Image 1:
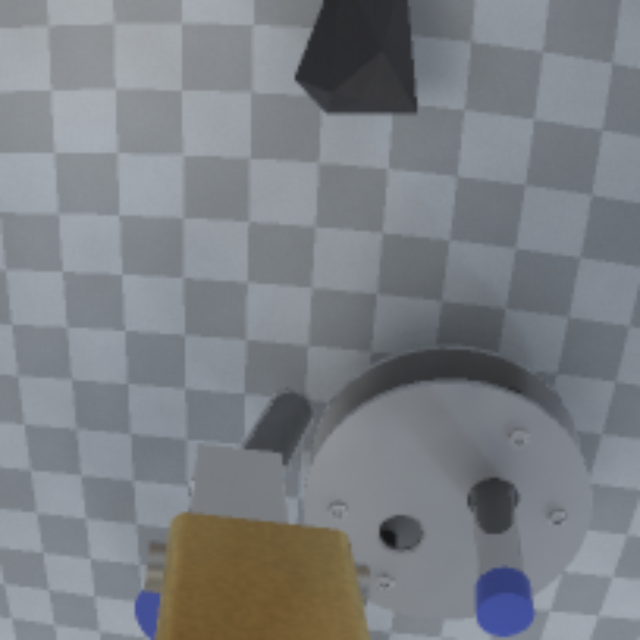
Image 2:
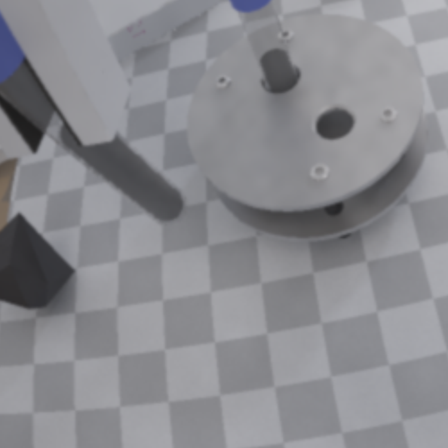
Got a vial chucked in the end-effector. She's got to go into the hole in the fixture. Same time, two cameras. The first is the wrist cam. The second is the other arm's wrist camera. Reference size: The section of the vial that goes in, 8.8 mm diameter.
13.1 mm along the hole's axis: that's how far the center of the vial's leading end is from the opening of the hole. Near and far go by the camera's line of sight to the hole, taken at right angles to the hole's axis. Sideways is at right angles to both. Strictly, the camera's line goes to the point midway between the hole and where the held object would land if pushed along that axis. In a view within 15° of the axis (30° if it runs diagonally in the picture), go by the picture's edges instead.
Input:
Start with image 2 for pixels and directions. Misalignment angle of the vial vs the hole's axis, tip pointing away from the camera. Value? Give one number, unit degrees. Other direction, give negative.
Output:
5
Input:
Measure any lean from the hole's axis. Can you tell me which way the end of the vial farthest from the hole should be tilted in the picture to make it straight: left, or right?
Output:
Right
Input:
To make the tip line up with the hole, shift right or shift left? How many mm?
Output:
right, 42.3 mm
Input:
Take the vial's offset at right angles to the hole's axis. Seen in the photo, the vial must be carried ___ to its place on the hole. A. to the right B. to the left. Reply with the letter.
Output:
A
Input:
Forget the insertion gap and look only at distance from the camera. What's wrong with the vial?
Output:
Too close to the camera.
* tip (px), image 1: (294, 407)
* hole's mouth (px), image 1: (400, 535)
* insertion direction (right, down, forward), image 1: [0.15, -0.60, 0.79]
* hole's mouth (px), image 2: (333, 121)
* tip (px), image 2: (171, 207)
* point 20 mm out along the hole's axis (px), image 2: (317, 67)
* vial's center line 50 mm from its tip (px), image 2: (28, 81)
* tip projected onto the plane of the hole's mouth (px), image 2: (193, 236)
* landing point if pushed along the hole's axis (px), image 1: (301, 374)
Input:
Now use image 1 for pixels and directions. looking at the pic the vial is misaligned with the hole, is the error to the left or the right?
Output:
to the left
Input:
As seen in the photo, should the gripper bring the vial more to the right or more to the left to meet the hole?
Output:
It should bring it more to the right.
